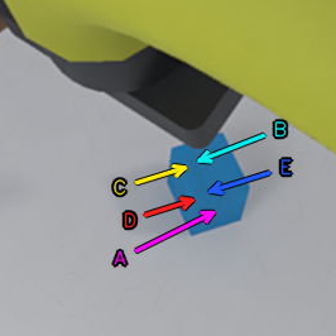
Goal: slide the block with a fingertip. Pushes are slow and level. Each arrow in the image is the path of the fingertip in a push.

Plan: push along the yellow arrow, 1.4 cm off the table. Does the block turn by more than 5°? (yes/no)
yes
